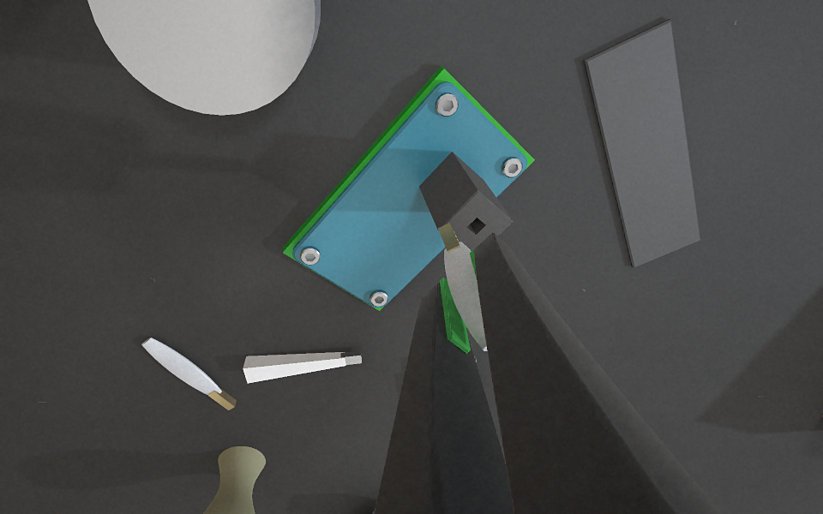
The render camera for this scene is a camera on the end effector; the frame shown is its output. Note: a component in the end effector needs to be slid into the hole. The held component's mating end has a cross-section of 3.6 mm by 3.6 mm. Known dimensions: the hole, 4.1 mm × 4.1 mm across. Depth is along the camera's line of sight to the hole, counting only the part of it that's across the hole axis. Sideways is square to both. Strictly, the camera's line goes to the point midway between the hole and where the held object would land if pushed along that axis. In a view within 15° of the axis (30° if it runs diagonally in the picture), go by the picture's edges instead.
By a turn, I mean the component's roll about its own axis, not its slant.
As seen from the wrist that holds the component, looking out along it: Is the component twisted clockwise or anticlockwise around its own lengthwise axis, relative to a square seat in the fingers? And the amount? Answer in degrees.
22 degrees clockwise
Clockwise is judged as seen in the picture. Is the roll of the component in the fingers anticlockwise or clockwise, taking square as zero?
clockwise
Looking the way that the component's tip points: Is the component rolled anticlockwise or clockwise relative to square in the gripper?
clockwise
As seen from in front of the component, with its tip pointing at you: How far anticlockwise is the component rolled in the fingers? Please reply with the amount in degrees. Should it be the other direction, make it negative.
22
